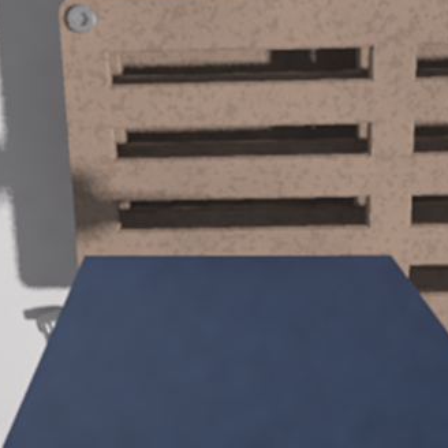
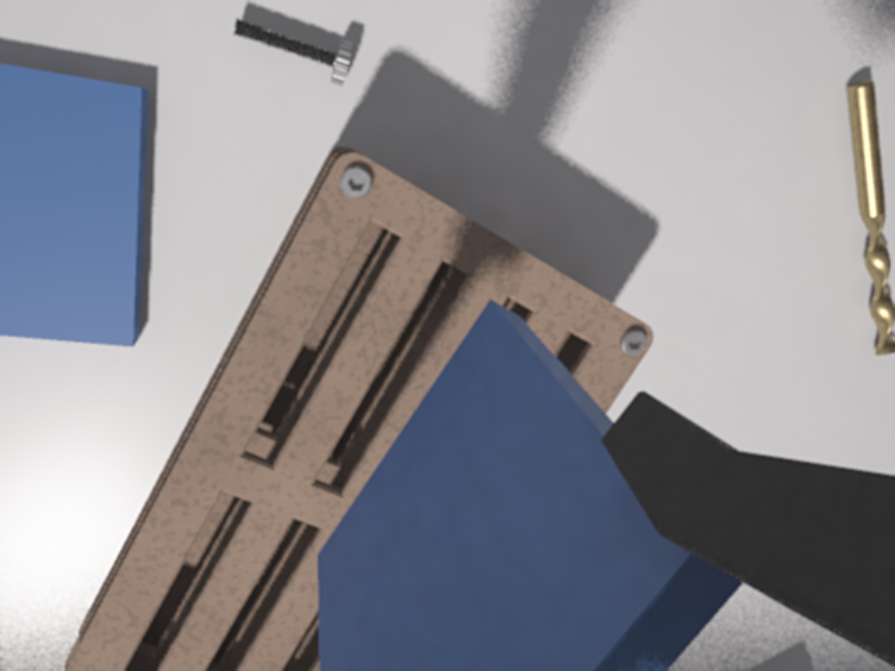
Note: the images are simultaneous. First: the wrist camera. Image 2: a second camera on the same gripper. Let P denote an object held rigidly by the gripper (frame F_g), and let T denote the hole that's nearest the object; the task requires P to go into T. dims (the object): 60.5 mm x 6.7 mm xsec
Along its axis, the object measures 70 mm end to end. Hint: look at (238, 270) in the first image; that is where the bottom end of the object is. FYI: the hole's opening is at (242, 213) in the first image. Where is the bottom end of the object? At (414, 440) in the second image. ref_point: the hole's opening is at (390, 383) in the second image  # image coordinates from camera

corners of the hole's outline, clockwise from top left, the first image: (117, 201), (368, 196), (367, 226), (119, 230)
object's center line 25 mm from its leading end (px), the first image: (248, 334)
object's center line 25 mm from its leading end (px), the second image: (437, 519)
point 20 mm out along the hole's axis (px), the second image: (403, 418)
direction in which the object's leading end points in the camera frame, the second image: [-0.18, -0.36, 0.91]
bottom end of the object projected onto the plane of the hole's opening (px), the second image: (390, 377)
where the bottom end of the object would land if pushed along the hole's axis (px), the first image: (237, 216)

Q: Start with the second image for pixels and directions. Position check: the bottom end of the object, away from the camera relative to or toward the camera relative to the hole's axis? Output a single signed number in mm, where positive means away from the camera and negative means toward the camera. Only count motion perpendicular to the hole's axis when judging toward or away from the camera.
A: -1.2

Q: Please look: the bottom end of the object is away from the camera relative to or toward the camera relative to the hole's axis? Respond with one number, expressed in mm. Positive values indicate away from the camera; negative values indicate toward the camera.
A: -1.2

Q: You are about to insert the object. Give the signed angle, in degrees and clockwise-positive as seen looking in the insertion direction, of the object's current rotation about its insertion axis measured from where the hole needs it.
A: +2°

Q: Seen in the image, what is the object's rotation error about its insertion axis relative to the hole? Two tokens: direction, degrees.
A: clockwise 2

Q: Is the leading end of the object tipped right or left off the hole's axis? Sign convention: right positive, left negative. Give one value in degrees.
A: +2

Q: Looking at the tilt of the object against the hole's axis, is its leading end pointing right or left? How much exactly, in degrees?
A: right, 2°

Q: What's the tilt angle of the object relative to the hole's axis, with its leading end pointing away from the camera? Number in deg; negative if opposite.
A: -2

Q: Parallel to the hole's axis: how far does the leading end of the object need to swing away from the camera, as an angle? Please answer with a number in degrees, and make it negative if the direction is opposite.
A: +2

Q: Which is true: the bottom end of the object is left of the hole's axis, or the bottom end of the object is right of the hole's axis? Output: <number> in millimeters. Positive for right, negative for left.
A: +0.5
